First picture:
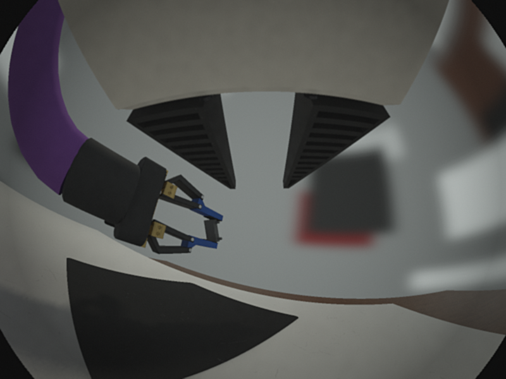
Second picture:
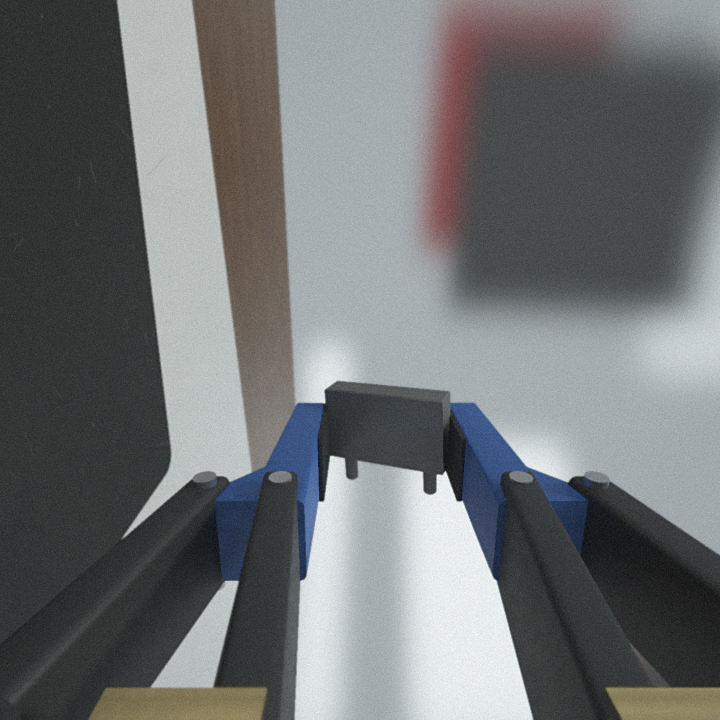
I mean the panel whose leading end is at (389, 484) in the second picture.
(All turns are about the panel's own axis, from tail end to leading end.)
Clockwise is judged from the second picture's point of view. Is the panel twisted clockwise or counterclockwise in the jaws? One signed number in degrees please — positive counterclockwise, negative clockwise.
-25
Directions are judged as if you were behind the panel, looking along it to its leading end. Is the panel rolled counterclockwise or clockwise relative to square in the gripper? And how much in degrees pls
25° clockwise
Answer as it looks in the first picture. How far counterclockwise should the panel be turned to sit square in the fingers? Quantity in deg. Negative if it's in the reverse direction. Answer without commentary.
-25
